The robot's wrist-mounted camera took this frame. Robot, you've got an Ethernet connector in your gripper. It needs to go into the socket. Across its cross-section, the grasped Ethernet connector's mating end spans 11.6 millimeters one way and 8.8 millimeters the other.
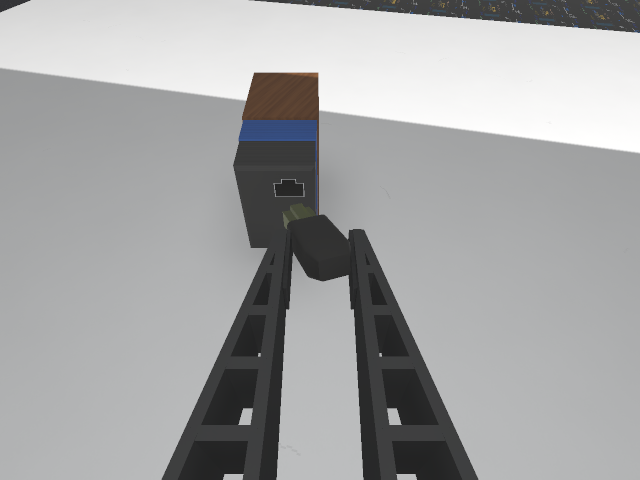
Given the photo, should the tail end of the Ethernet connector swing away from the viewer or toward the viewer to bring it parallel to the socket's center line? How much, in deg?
away, 22 degrees
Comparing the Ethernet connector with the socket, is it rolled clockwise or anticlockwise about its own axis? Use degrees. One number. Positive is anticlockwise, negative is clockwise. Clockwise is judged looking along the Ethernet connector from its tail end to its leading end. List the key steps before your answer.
Across its leading end, its midline runs from (283, 218) to (309, 213)
Matched to the socket, that would run from (283, 218) to (309, 213)
So it's rolled about 0°
Answer: 0
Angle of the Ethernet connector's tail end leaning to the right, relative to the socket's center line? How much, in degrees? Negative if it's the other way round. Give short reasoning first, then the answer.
Leading end at (296, 216)
30 mm back along its center line: (320, 248)
If it were straight, that would be at (293, 273)
The difference has a component of 25.0 px to the right
At about 2.78 px/mm, that's 25.0 / 2.78 = 9.0 mm
Its tail end leans asin(9.0 / 30) = 17° that way, so its leading end points to the left
Answer: 17
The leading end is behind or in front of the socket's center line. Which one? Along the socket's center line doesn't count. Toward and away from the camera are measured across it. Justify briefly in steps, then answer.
Leading end at (296, 216), socket at (289, 190)
Gap along the axis ≈ 13.8 mm
Pushed straight in, it lands at (297, 194)
Its miss has a component of 3.5 px away from the viewer
Scale that way ≈ 1.72 px/mm
Offset = 3.5 / 1.72 = 2.0 mm
Answer: behind
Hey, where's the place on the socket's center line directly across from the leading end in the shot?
(287, 211)
